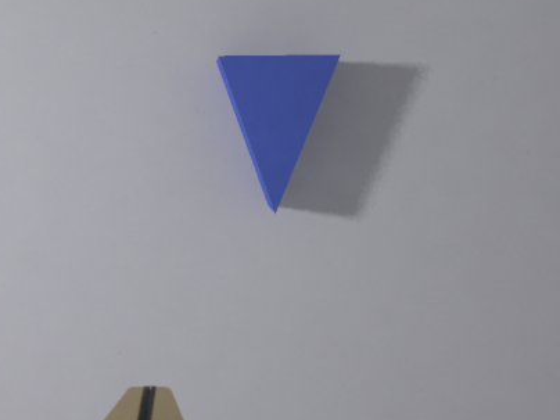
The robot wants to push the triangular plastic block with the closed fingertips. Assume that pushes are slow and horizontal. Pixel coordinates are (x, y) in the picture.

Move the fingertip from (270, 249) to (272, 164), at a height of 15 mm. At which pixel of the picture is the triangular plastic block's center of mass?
(274, 110)

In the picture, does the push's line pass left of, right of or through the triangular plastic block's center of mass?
Through it

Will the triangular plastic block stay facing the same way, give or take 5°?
Yes
